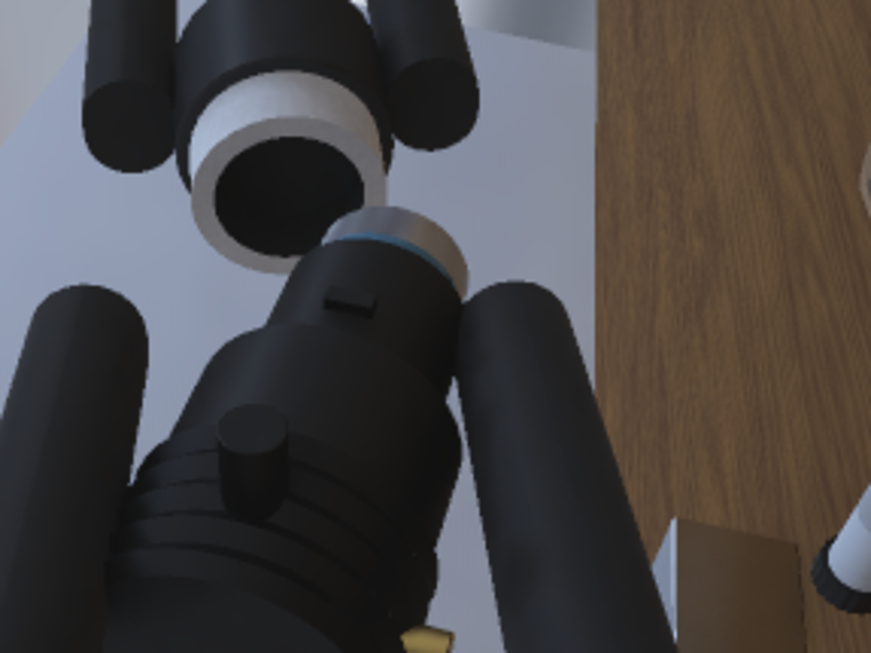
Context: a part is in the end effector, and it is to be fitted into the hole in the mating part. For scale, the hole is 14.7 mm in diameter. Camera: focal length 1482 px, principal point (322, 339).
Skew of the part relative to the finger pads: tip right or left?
Right
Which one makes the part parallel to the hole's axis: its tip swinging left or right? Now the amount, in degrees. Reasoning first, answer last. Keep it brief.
Tip at (395, 265)
30 mm back along its center line: (292, 515)
If it were straight, that would be at (440, 529)
The difference has a component of 145.0 px left
At about 13.7 px/mm, that's 145.0 / 13.7 = 10.6 mm
Its back end leans asin(10.6 / 30) = 21° that way, so its tip points right
Answer: 21° left
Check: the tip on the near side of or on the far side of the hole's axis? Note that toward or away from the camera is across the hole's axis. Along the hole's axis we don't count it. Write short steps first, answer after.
Tip at (395, 265), hole at (289, 199)
Gap along the axis ≈ 15.7 mm
Pushed straight in, it lands at (377, 160)
Its miss has a component of 26.8 px to the near side
Scale that way ≈ 8.38 px/mm
Offset = 26.8 / 8.38 = 3.2 mm
Answer: Near side
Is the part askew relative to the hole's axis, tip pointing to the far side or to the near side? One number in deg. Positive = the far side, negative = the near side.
3
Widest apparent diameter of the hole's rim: 151 px
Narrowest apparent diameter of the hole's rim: 120 px
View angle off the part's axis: 41°
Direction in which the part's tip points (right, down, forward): [0.29, -0.65, 0.71]
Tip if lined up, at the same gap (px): (299, 305)
